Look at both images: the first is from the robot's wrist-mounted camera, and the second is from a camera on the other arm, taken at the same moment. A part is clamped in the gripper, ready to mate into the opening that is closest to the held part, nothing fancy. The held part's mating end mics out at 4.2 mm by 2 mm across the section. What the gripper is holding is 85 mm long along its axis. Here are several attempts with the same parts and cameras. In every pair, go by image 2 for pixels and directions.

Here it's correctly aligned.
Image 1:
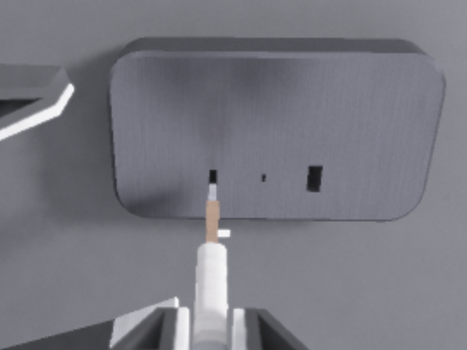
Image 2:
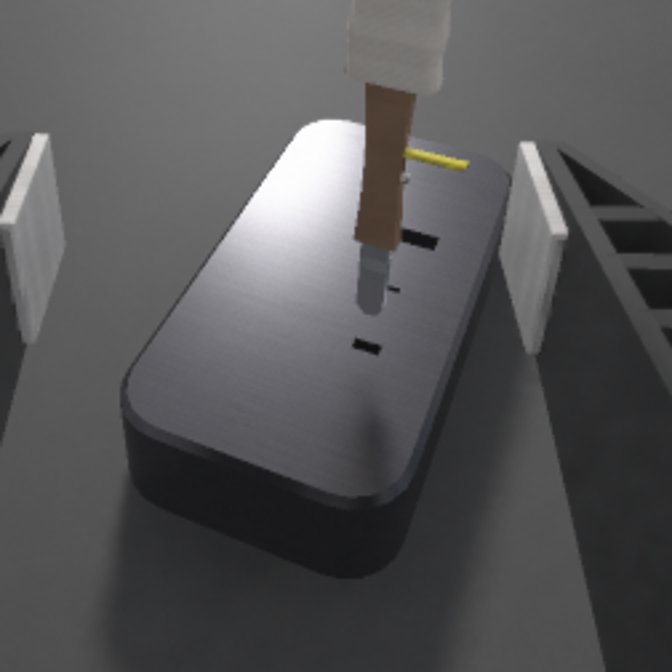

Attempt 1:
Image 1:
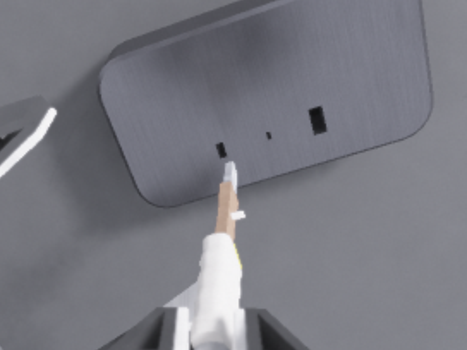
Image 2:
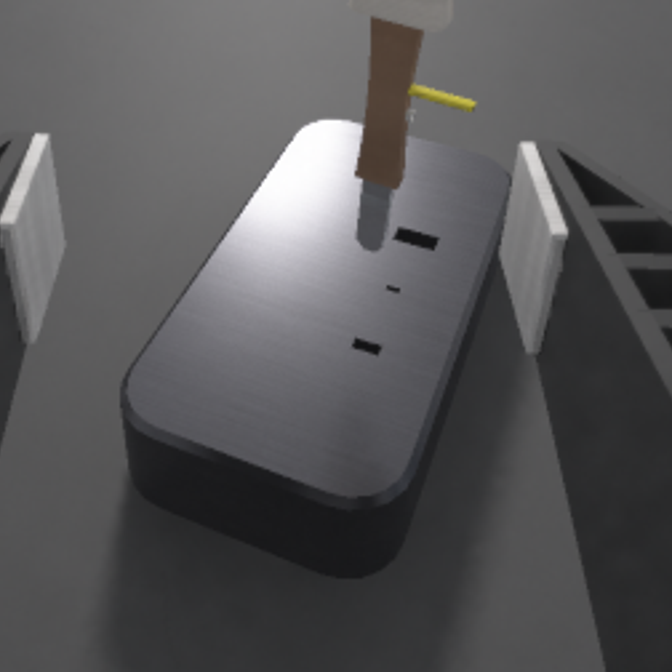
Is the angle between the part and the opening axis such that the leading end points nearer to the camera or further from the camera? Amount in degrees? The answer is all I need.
5° further
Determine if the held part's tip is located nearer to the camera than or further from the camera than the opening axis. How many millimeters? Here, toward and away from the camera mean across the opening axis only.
3.6 mm further
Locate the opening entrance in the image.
[366, 346]
